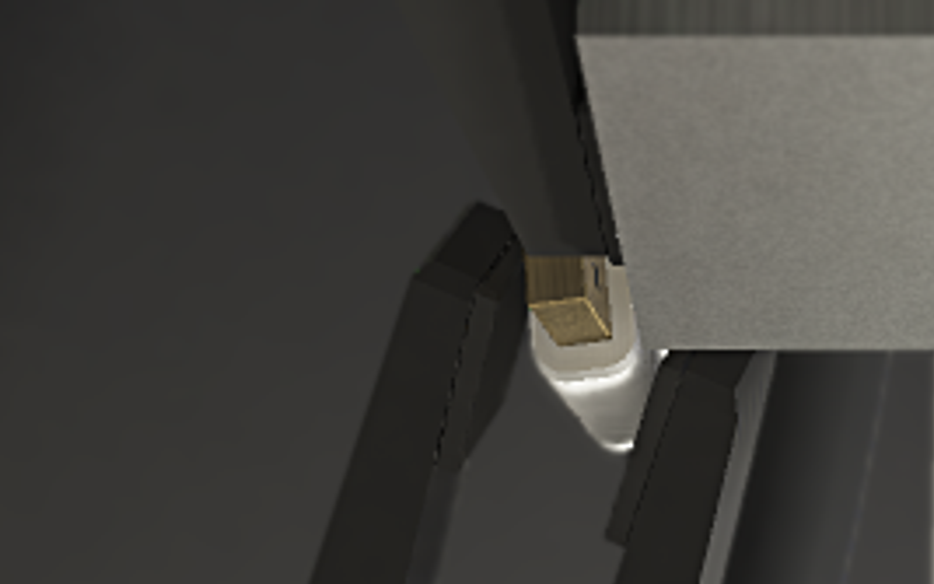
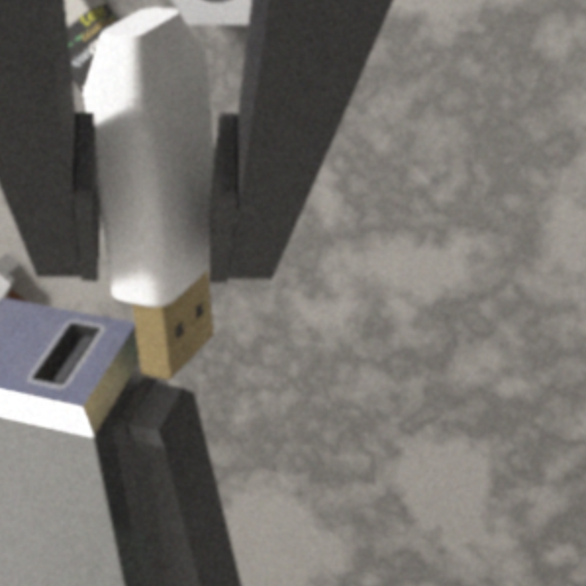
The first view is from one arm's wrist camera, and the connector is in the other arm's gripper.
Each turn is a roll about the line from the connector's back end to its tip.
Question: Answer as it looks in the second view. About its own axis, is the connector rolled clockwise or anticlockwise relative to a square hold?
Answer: Clockwise
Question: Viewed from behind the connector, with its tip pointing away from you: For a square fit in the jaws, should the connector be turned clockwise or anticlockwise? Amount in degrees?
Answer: Anticlockwise, 30.5°
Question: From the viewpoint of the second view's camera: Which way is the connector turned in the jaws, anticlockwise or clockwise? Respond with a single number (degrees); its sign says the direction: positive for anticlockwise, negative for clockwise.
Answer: -30.5
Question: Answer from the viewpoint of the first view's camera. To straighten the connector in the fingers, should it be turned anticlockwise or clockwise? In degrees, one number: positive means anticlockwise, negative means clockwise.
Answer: -30.5
